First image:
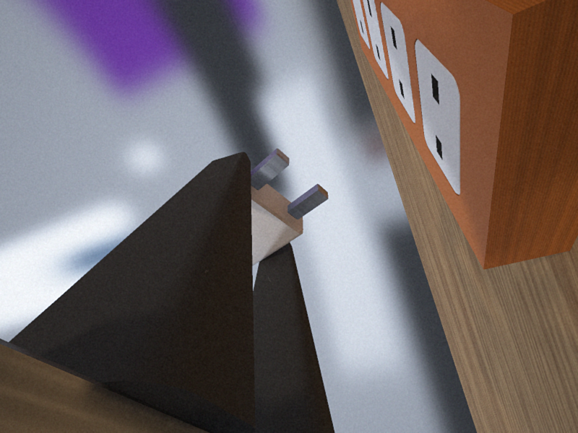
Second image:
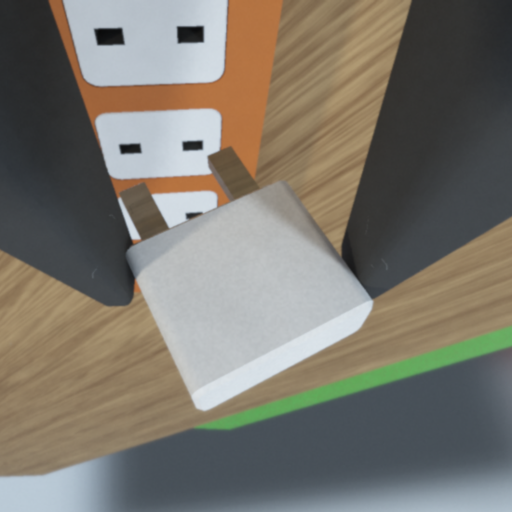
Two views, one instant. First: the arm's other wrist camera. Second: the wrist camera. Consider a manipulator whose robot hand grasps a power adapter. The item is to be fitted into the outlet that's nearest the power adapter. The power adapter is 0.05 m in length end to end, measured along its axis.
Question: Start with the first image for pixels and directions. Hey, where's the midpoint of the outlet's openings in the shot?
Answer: (437, 120)

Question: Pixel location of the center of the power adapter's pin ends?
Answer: (304, 174)

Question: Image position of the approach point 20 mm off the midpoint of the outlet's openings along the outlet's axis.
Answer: (373, 143)

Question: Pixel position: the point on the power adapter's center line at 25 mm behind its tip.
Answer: (260, 208)

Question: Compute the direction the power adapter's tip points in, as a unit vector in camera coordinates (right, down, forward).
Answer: [0.71, -0.50, -0.49]

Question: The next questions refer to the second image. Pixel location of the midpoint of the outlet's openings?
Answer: (150, 35)

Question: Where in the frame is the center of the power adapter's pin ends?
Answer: (176, 172)

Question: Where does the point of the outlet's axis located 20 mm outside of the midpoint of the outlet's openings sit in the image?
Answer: (153, 86)

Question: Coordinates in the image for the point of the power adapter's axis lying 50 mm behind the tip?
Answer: (285, 358)

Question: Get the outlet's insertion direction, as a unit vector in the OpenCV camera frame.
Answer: [-0.11, -0.88, 0.47]

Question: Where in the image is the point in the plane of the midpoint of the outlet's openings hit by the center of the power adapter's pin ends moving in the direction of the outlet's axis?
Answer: (166, 42)

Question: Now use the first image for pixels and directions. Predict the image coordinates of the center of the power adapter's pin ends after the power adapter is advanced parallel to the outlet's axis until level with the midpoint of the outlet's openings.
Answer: (435, 127)

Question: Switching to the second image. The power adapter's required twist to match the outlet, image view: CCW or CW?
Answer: CW

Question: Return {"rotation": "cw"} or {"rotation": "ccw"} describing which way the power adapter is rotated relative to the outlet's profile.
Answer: {"rotation": "ccw"}

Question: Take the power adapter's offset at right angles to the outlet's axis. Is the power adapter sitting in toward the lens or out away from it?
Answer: out

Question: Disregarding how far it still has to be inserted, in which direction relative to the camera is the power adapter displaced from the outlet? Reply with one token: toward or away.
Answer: away

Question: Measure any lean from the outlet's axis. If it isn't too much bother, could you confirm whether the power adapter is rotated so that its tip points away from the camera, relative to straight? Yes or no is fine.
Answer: Yes

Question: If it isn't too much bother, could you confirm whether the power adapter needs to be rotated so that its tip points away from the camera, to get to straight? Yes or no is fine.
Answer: No

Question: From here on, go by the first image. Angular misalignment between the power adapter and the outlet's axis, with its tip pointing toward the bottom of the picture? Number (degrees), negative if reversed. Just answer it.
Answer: -17

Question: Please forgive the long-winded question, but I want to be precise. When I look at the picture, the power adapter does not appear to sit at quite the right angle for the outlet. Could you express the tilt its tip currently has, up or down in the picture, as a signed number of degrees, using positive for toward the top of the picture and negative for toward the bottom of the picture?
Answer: +17°

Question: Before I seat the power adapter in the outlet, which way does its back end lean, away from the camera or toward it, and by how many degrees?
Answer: Away from the camera, by 12 degrees.

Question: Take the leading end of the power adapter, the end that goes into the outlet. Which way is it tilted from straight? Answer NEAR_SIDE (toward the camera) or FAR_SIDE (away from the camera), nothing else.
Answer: NEAR_SIDE
